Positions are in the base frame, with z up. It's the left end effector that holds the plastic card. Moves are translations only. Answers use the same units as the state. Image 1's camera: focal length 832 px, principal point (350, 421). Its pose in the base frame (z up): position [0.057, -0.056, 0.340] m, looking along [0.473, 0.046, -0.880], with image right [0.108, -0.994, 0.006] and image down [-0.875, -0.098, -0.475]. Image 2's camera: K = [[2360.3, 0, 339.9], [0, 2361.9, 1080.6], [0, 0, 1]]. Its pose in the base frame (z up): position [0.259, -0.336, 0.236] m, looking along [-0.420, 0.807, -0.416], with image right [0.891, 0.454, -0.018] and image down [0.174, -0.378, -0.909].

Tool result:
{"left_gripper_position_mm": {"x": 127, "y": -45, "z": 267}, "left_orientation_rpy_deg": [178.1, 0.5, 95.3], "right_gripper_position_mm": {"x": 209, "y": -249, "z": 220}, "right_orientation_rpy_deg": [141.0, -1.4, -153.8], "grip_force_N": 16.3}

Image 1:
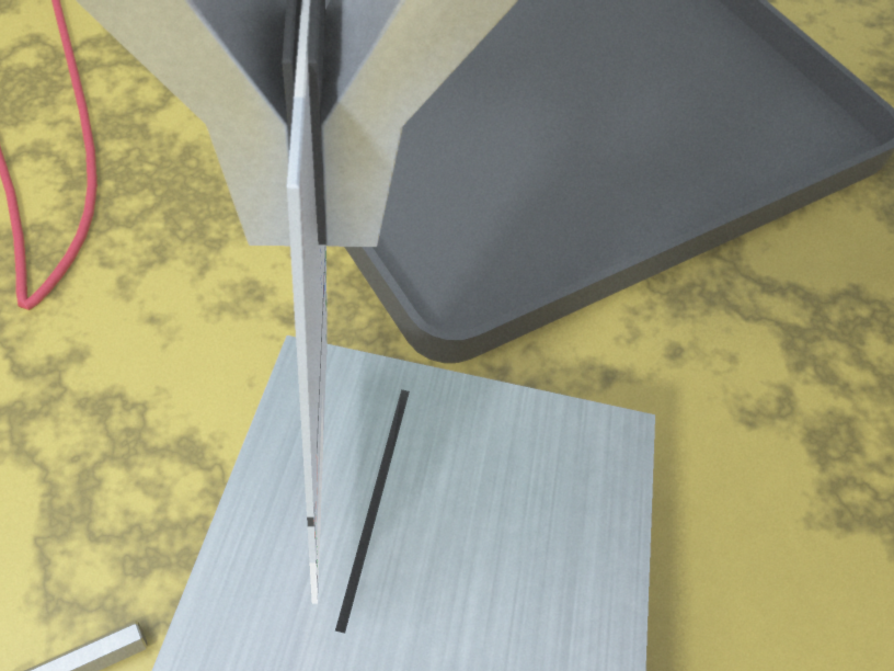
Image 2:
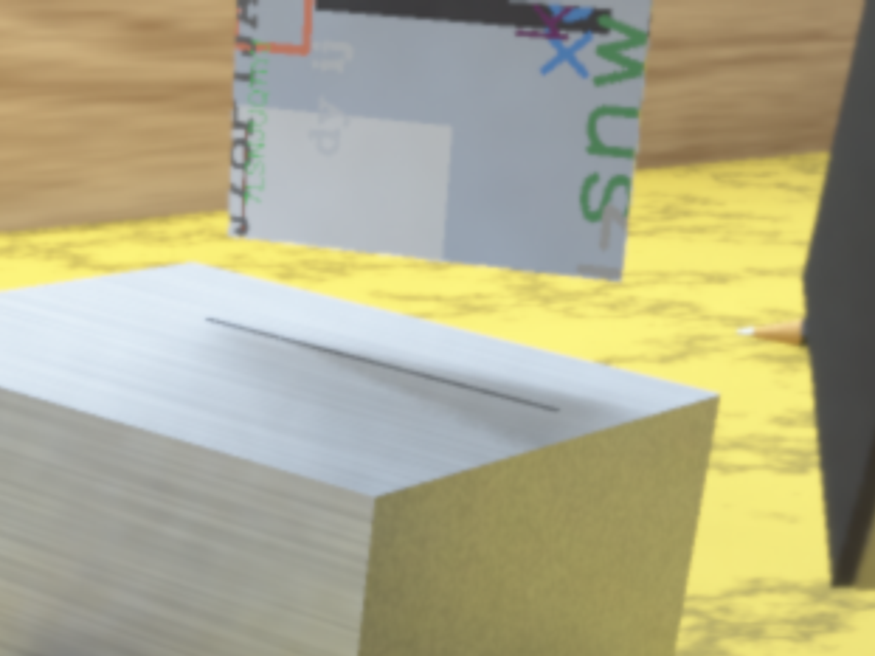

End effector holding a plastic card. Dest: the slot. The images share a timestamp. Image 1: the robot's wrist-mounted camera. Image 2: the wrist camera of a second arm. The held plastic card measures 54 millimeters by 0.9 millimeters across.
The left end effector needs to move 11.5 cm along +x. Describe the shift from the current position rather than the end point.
{"x": 115, "y": 0, "z": 0}
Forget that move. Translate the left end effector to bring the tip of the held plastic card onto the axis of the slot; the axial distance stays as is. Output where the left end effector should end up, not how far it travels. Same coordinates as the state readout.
{"x": 127, "y": -56, "z": 267}
